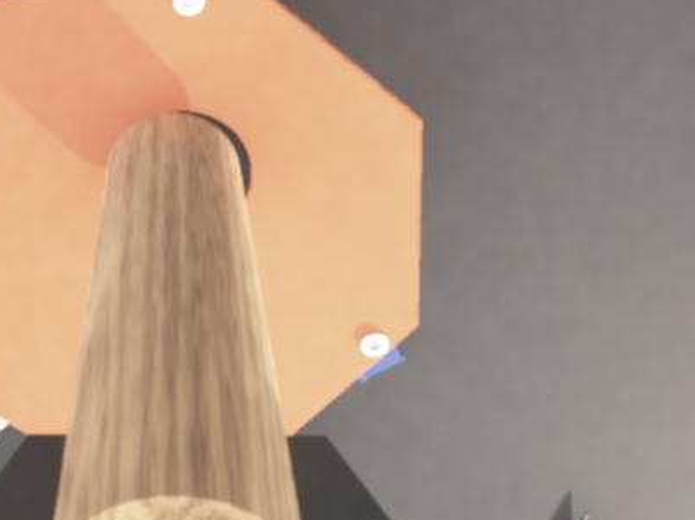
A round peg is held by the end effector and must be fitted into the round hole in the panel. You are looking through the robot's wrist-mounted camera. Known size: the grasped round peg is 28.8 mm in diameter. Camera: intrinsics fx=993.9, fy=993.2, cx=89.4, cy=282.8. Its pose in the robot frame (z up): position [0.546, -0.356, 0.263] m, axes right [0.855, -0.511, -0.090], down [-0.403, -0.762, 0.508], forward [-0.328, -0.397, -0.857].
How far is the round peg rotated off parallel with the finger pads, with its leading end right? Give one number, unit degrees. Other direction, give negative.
0
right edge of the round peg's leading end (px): x=229, y=174

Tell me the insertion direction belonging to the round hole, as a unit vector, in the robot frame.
[0.00, 0.00, -1.00]
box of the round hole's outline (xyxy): [114, 111, 252, 236]

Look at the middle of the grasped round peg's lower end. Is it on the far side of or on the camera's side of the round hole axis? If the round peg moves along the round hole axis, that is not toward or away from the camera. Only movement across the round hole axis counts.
camera's side

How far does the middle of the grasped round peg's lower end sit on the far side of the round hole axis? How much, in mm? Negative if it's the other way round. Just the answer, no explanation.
-3.7

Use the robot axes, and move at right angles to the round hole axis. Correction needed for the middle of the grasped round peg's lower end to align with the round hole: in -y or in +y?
-y

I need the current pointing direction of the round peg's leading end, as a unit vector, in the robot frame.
[-0.04, -0.03, -1.00]
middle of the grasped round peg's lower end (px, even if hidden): x=172, y=173

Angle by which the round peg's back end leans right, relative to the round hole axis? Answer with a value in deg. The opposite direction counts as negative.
1
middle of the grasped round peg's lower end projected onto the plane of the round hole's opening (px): x=173, y=160
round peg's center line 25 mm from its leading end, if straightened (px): x=170, y=225

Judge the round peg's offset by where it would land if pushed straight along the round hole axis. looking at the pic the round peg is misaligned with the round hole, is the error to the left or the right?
to the left

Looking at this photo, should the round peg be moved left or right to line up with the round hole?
It should be moved right.
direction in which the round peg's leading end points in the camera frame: [0.07, -0.47, 0.88]

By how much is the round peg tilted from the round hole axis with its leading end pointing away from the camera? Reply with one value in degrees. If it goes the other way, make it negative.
3
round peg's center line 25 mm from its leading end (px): x=173, y=220

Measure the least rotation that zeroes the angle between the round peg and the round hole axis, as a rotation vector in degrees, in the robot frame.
[2, -2, 0]
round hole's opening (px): x=182, y=176
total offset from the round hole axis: 4.3 mm
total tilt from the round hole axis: 3 degrees
